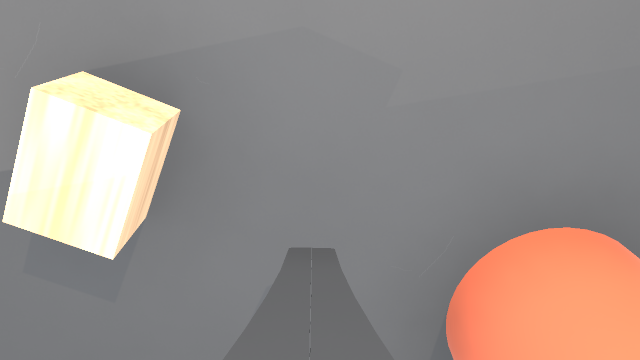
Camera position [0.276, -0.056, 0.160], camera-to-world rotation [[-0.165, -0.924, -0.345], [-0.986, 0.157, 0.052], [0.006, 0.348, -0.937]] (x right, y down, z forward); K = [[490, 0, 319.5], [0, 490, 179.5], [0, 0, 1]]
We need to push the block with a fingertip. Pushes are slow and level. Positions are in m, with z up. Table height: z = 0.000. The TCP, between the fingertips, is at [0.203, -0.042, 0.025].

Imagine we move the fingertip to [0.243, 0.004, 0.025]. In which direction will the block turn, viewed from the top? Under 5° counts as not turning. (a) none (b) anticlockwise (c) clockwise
b
